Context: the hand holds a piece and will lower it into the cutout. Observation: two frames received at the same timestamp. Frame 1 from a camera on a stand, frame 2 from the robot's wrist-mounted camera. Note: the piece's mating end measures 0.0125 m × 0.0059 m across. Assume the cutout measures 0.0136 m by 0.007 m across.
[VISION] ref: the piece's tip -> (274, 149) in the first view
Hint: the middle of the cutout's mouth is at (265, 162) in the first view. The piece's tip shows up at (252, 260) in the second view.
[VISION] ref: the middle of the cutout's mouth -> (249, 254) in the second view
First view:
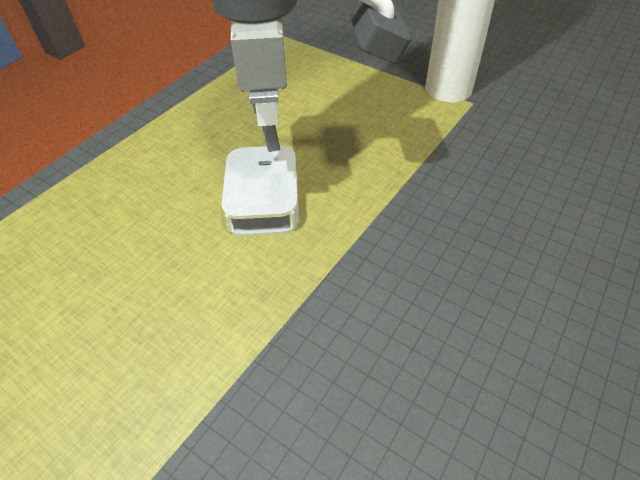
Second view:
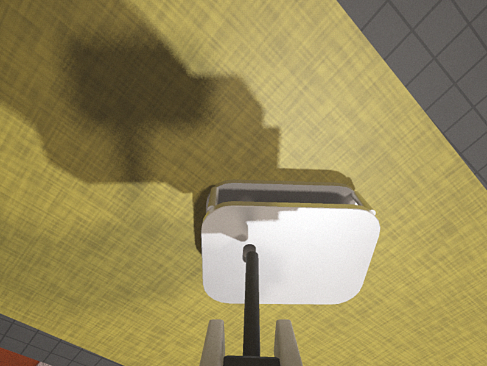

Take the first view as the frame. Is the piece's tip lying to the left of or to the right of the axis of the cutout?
right
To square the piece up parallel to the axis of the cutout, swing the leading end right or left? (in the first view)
left
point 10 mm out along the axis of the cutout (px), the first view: (264, 155)
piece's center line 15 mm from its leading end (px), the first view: (271, 136)
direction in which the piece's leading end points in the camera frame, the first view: [0.12, 0.67, 0.74]
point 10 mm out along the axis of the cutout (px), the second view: (250, 267)
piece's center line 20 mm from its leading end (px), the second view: (251, 297)
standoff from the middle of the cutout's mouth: 16.5 mm
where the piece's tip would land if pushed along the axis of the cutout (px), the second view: (250, 238)
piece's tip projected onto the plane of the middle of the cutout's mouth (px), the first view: (275, 162)
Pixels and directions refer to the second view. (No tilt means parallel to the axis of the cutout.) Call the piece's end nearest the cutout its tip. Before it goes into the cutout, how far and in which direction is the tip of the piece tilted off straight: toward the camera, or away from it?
5° toward the camera
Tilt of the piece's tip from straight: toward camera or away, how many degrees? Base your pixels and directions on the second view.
Toward, 5°
